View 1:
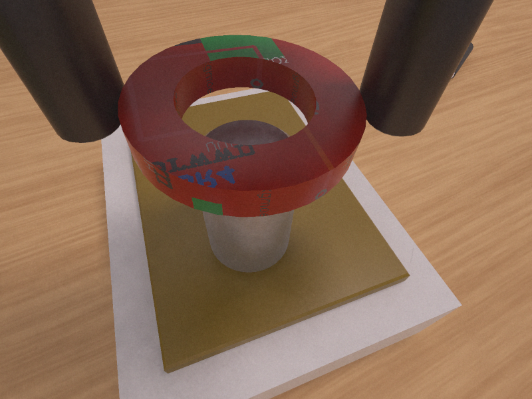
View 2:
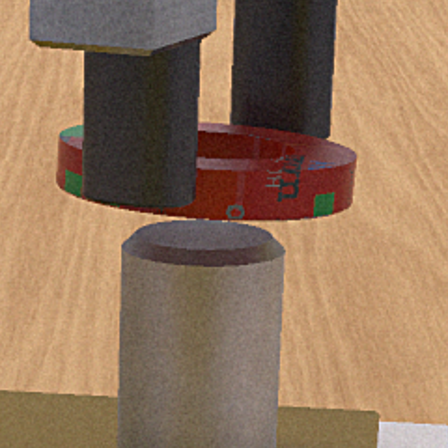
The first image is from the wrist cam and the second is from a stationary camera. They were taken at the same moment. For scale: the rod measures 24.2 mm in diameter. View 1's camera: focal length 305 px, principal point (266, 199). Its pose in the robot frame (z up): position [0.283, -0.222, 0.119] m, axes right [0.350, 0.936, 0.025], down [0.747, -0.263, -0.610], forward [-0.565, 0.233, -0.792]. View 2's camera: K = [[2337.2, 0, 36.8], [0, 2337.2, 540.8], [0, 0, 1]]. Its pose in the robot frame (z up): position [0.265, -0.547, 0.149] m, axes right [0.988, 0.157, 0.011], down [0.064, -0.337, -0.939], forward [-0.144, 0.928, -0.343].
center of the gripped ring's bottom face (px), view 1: (245, 125)
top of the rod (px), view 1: (246, 149)
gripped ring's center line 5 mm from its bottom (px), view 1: (246, 104)
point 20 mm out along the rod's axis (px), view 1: (243, 58)
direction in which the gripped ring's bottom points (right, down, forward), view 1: [-0.07, 0.58, 0.81]
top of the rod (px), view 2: (203, 234)
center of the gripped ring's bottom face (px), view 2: (203, 192)
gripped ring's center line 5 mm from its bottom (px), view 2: (206, 158)
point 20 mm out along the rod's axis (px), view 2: (208, 98)
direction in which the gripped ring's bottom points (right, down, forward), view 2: [-0.06, 0.95, 0.32]
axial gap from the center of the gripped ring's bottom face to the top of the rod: 6 mm
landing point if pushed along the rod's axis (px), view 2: (202, 234)
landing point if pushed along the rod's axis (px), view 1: (246, 148)

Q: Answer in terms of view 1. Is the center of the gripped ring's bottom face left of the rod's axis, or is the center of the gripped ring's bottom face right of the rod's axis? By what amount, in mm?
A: 0 mm

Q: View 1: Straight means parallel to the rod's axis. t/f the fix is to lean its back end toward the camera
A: false

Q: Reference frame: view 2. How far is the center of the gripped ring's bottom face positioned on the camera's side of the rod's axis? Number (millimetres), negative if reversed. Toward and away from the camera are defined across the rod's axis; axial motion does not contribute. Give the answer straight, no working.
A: 0
